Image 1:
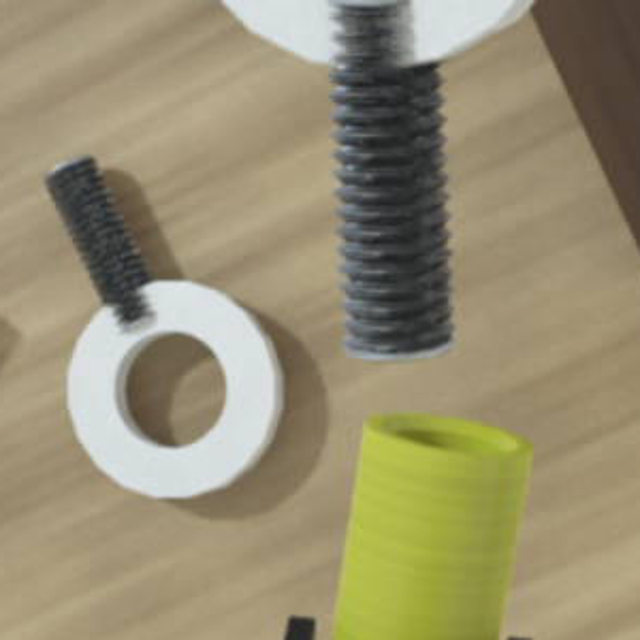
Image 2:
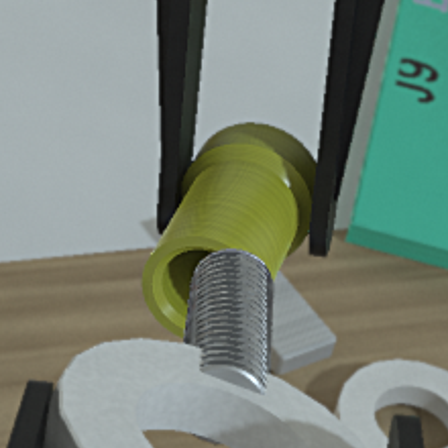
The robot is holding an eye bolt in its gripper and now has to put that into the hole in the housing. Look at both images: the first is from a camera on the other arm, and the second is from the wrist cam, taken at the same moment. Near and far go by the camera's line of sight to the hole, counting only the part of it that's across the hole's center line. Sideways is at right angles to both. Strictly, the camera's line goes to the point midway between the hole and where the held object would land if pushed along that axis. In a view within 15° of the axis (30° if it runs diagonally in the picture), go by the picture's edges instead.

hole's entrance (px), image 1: (449, 434)
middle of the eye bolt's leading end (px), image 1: (399, 349)
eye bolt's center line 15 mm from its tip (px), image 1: (390, 174)
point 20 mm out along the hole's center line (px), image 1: (486, 213)
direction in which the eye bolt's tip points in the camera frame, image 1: [0.05, 0.93, 0.36]
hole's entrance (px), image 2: (200, 291)
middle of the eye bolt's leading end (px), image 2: (232, 284)
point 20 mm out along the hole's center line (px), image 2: (157, 374)
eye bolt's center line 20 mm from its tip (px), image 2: (225, 363)
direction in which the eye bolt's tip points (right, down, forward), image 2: [0.08, -0.48, 0.87]
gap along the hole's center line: 8 mm
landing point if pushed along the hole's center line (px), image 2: (248, 252)
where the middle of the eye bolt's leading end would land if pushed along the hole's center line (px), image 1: (384, 439)
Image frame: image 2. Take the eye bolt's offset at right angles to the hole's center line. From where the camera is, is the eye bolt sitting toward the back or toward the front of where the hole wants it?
front
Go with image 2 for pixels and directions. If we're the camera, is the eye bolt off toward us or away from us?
toward us
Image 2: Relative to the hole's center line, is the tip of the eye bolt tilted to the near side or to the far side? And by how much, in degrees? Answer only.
8.5° to the far side
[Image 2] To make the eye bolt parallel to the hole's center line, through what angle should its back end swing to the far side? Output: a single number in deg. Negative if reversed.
8.5
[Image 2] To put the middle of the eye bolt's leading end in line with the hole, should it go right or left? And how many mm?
3 mm left
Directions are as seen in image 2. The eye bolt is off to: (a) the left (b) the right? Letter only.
b
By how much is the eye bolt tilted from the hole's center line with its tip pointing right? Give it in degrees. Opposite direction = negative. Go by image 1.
11.4
